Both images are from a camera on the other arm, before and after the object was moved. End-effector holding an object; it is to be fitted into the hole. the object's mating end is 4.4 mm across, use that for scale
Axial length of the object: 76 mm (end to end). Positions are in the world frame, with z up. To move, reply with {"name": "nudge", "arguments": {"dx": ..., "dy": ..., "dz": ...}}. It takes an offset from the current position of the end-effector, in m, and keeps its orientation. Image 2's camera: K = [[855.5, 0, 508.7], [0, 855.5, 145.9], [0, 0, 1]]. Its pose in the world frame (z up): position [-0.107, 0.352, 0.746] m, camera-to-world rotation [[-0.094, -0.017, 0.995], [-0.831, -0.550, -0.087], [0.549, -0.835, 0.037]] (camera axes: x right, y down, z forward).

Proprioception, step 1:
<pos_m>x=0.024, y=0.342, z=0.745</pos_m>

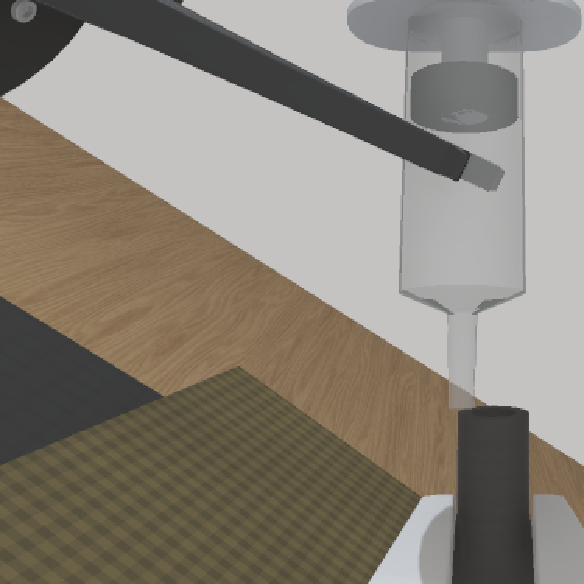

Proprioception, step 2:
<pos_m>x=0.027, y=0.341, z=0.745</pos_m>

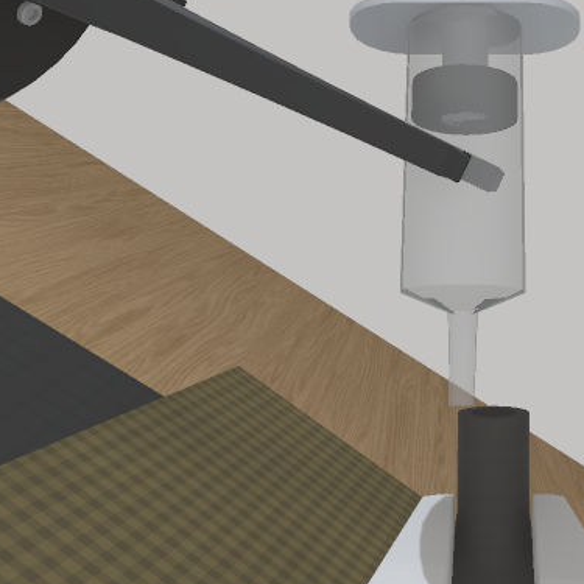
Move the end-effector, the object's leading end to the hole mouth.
{"name": "nudge", "arguments": {"dx": 0.004, "dy": -0.006, "dz": 0.001}}
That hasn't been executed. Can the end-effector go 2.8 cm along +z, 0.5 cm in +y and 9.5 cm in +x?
{"name": "nudge", "arguments": {"dx": 0.095, "dy": 0.005, "dz": 0.028}}
